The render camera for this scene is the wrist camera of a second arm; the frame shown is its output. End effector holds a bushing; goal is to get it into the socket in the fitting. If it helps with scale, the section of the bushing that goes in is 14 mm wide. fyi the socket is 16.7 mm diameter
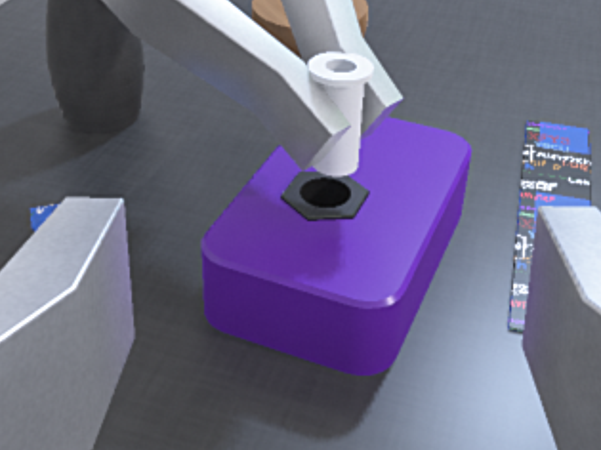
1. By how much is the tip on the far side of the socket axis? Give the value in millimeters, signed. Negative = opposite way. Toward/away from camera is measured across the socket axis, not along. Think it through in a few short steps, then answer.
Tip at (335, 163), socket at (325, 192)
Gap along the axis ≈ 14.6 mm
Pushed straight in, it lands at (332, 202)
Its miss has a component of 9.1 px toward the camera
Scale that way ≈ 1.85 px/mm
Offset = 9.1 / 1.85 = 4.9 mm
So: -4.9
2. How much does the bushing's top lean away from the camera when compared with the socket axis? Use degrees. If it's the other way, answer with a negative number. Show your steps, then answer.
Tip at (335, 163)
30 mm back along its center line: (340, 75)
If it were straight, that would be at (340, 77)
The difference has a component of 2.1 px away from the camera
At about 1.66 px/mm, that's 2.1 / 1.66 = 1.3 mm
Its top leans asin(1.3 / 30) = 2° that way, so its tip points toward the camera
So: 2
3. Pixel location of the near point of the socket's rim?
(324, 208)
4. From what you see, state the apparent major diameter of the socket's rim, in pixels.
52
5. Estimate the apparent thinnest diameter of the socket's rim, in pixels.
30
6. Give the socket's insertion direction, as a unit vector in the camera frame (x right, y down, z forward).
[-0.03, 0.82, 0.57]
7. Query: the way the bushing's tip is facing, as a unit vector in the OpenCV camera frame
[-0.03, 0.85, 0.53]
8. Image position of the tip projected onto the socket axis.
(327, 154)
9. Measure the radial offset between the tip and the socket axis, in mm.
5.5
